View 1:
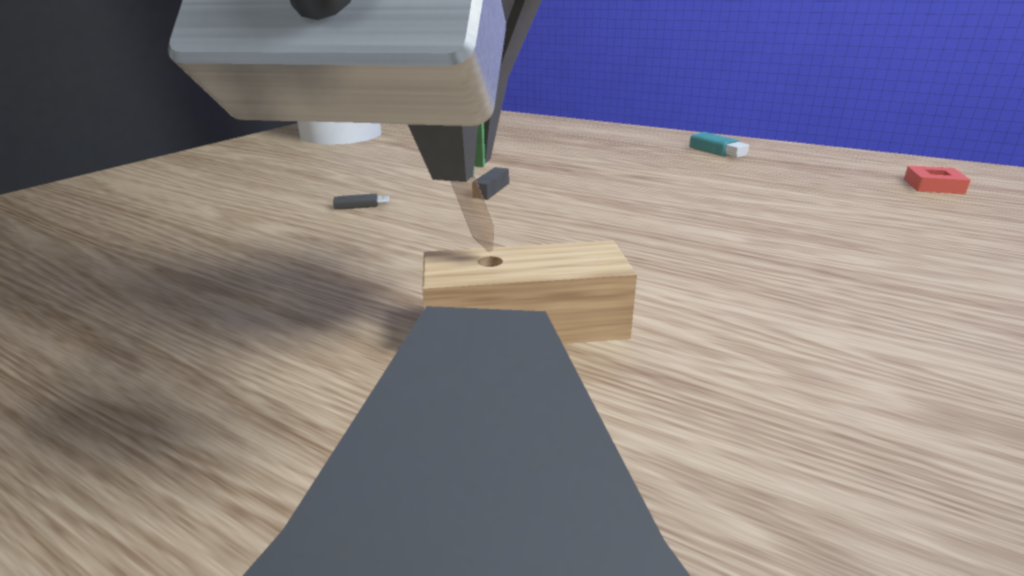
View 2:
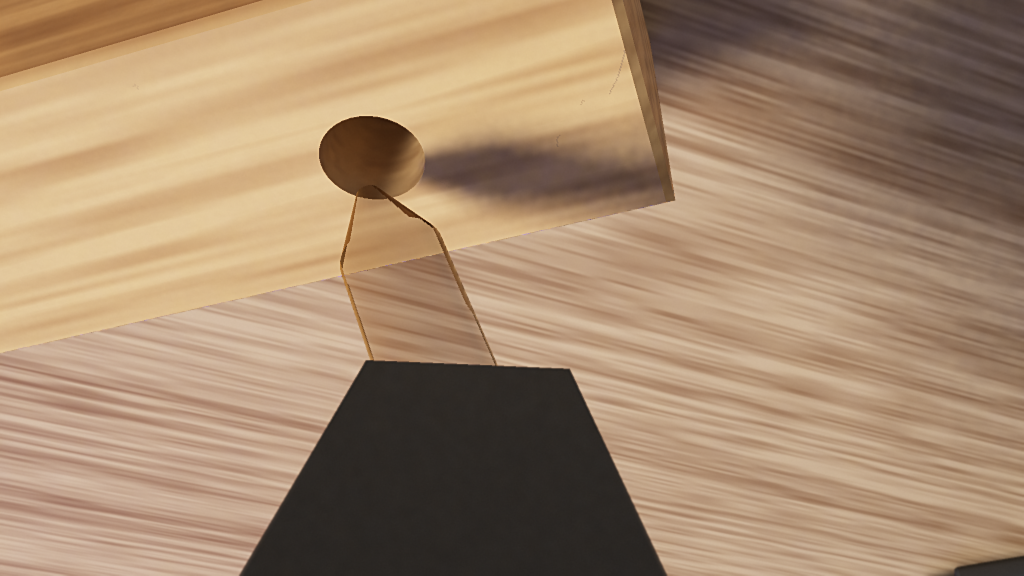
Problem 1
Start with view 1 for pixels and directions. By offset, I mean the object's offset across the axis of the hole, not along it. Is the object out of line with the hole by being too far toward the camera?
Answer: No
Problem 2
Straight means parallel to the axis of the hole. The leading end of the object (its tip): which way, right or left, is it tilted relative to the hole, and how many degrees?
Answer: Right, 19°
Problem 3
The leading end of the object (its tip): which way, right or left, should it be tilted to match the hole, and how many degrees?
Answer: Left, 19°
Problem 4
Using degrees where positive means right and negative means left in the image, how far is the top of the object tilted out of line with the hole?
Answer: -19°
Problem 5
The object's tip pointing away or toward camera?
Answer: toward
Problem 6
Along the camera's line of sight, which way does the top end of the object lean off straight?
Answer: Away from the camera
